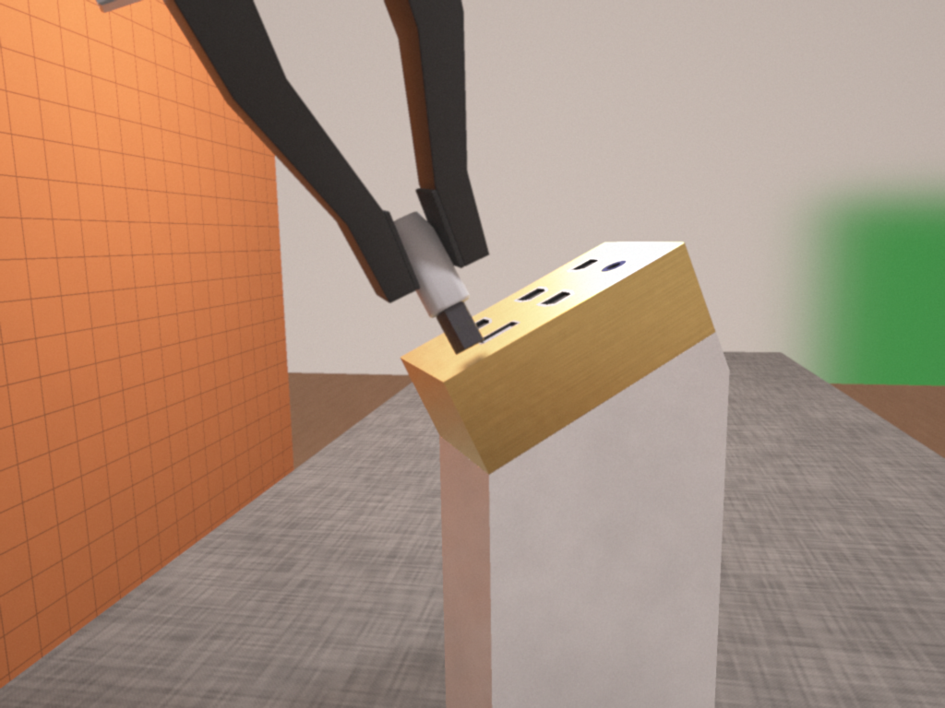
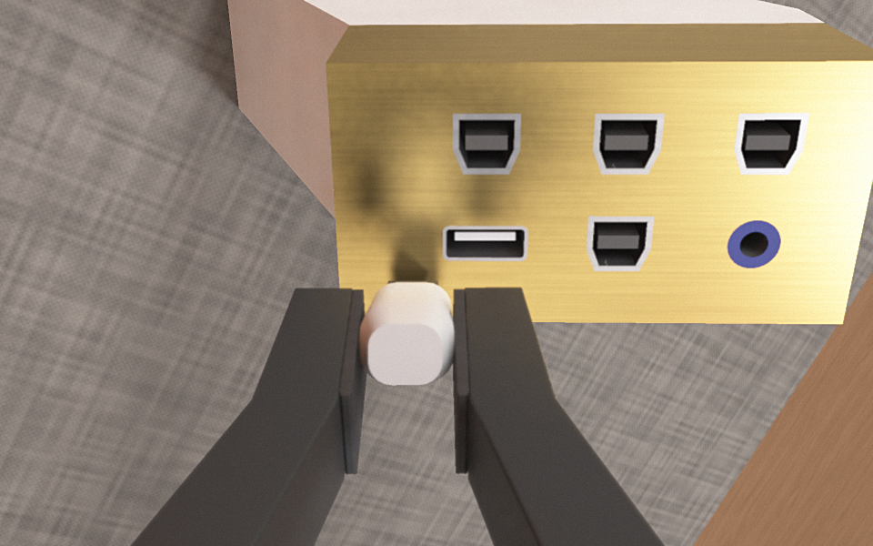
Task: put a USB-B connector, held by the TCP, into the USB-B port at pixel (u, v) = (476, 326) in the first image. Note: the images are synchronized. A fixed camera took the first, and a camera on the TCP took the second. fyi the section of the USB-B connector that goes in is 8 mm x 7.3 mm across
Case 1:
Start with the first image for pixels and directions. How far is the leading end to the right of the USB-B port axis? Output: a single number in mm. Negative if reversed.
-3.9

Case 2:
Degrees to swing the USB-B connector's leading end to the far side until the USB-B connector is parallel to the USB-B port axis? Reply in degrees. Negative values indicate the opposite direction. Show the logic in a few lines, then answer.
If it were straight, the USB-B connector would be seen about 73° from end-on
It's seen about 92° from end-on
Its back end leans 92 - 73 = 19° to the far side, so its leading end points to the near side
=> 19

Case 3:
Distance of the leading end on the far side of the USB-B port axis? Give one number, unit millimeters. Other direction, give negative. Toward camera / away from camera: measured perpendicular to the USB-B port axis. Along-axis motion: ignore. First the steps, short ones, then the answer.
The first image: leading end at (471, 346), USB-B port at (476, 326)
The second image: leading end at (413, 302), USB-B port at (486, 144)
Let g be the gap along the axis, d the offset away from the first image's camera, and s the offset to the right in the first image
s ≈ -3.9 mm
In the first image it looks -4.5 mm out along the axis: 0.96 g + 0.26 d = -4.5
In the second image it looks 24.6 mm out along the axis: 0.3 g - 0.9 d + 0.33 s = 24.6
Solving: g = 2.8 mm, d = -27.8 mm
=> -27.8

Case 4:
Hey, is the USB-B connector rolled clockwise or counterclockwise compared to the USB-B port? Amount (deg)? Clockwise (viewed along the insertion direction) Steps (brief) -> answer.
Across its leading end, its midline runs from (458, 353) to (483, 340)
Matched to the USB-B port, that would run from (458, 353) to (483, 340)
So it's rolled about 0°
=> 0°

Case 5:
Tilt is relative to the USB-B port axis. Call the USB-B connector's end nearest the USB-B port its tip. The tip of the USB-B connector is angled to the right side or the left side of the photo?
It is angled to the right side.

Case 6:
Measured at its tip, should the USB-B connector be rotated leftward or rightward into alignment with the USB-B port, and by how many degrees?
Leftward, 3°
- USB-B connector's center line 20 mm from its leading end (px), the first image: (436, 282)
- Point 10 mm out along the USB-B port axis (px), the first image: (463, 297)
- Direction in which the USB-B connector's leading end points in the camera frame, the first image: [0.47, 0.88, -0.02]
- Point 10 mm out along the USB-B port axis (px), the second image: (487, 165)
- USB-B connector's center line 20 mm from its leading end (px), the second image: (409, 325)
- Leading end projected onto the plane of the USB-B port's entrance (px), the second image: (414, 294)
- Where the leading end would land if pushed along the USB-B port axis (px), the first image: (475, 356)
